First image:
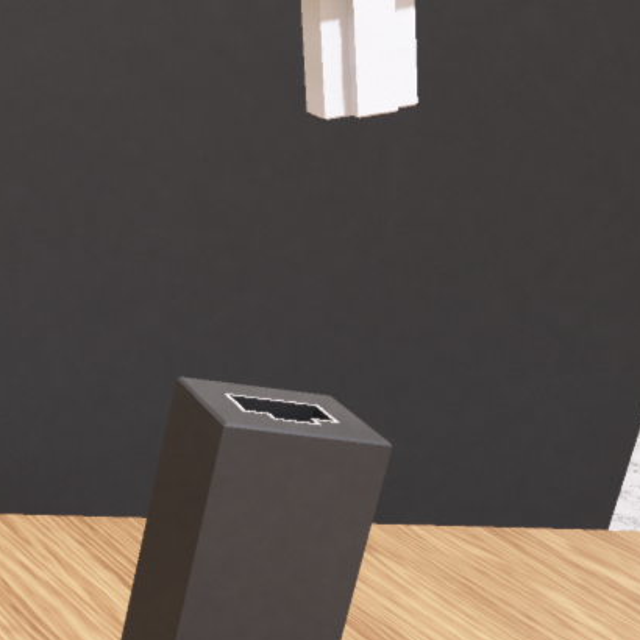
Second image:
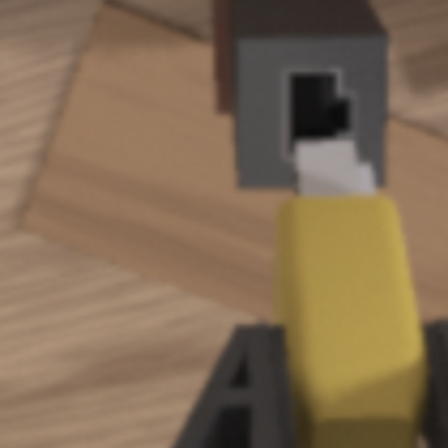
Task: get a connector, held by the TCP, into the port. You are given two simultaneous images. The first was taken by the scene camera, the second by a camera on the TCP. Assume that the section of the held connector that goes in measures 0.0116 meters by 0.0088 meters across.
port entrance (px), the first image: (281, 408)
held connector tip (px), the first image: (361, 109)
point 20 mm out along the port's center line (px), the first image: (317, 255)
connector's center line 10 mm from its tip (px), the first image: (358, 24)
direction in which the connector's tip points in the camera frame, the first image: [0.13, 0.91, 0.39]
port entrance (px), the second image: (312, 115)
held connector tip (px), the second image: (323, 182)
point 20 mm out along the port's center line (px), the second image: (323, 153)
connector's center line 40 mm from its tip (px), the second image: (354, 414)
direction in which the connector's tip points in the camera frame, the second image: [-0.02, -0.65, 0.76]
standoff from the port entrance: 38.1 mm
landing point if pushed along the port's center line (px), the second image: (302, 103)
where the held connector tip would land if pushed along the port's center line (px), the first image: (290, 406)
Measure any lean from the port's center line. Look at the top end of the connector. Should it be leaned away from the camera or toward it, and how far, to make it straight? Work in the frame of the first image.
Away from the camera, 7 degrees
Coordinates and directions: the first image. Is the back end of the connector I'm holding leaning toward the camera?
Yes.
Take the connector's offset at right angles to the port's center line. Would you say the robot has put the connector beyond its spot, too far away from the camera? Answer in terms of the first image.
Yes
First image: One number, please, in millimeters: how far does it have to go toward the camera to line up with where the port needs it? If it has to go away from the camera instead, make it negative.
+2.0 mm
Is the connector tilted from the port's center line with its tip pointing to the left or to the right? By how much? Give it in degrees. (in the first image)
right, 16°
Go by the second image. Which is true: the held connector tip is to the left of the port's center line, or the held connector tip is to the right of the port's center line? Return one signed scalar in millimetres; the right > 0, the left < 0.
-1.5
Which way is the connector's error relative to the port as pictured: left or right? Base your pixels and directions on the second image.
Left
